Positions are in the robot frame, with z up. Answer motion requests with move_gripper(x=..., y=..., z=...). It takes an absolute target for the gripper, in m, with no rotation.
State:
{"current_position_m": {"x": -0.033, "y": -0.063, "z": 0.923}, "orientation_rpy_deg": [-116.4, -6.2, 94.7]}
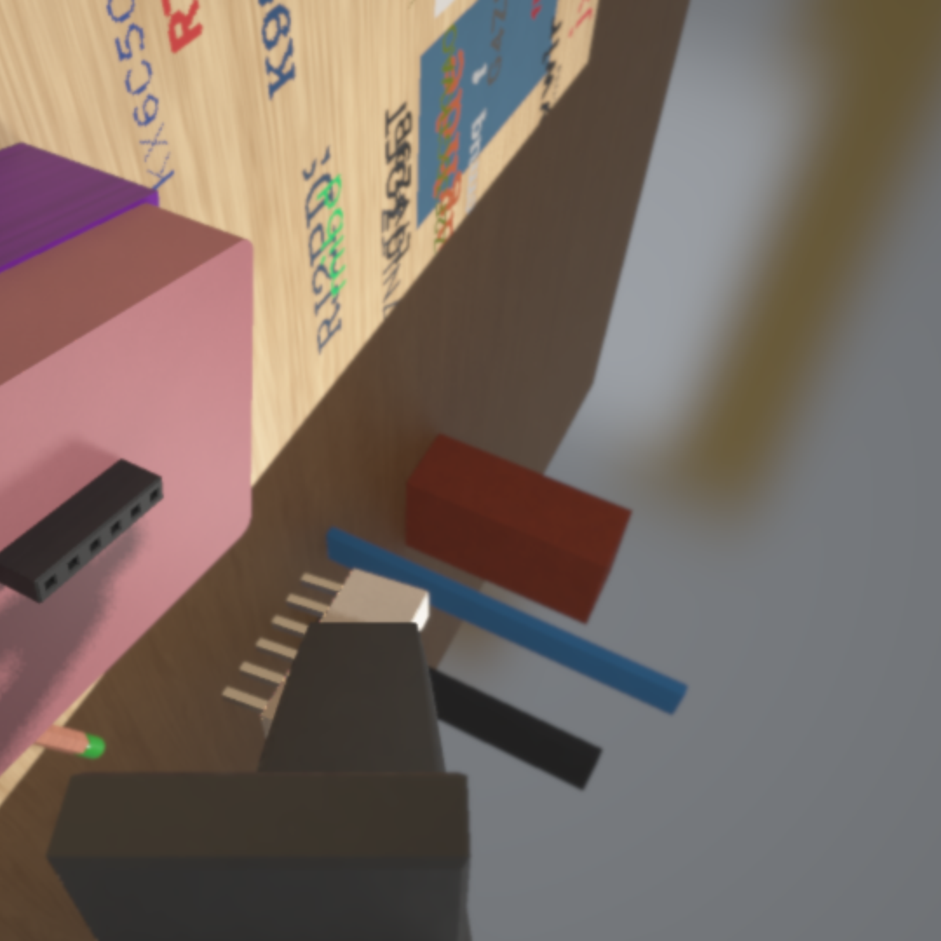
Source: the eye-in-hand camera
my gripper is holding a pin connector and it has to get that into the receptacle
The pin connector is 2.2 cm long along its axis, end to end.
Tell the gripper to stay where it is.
move_gripper(x=-0.033, y=-0.063, z=0.923)

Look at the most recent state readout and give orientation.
[-116.4, -6.2, 94.7]

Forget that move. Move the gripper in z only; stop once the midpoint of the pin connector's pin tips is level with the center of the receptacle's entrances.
move_gripper(x=-0.033, y=-0.063, z=0.891)
